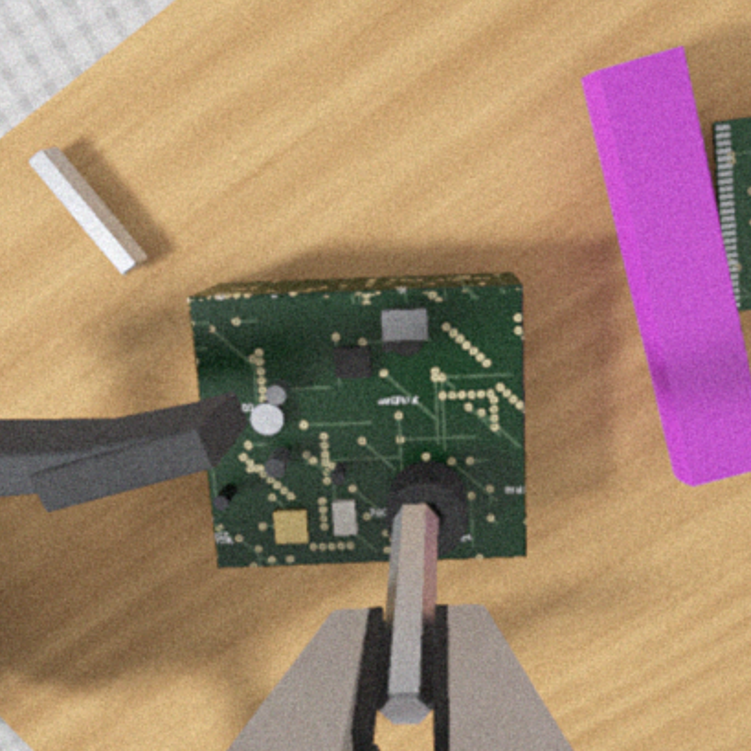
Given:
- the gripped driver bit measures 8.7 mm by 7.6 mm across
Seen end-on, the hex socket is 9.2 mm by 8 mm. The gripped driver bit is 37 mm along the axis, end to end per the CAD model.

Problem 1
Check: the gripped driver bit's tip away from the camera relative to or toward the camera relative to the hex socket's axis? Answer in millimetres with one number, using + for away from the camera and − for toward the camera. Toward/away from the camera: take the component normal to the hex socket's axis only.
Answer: -12.8

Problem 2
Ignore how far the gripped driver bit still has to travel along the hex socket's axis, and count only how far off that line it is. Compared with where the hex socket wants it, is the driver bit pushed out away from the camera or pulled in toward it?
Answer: Pulled in

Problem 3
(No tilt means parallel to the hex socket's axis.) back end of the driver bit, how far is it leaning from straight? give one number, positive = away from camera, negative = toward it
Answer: +17.0°

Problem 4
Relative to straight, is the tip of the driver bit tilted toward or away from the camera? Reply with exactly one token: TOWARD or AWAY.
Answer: TOWARD

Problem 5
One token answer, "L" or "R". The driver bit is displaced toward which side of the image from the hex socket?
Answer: L

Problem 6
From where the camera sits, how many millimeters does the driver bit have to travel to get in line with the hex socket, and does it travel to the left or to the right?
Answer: 2.3 mm, to the right

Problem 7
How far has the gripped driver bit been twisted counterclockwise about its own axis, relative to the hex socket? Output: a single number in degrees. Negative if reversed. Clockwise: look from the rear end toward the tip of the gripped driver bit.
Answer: 0.0
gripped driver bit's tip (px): (415, 516)
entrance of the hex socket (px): (426, 521)
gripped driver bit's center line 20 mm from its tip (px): (410, 607)
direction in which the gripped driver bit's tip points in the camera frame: [0.00, -0.45, 0.89]
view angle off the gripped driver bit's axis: 47.1°
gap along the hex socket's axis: 20.3 mm
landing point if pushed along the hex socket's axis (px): (419, 470)
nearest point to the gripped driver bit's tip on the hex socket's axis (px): (423, 575)
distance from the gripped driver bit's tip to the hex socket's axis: 13.0 mm
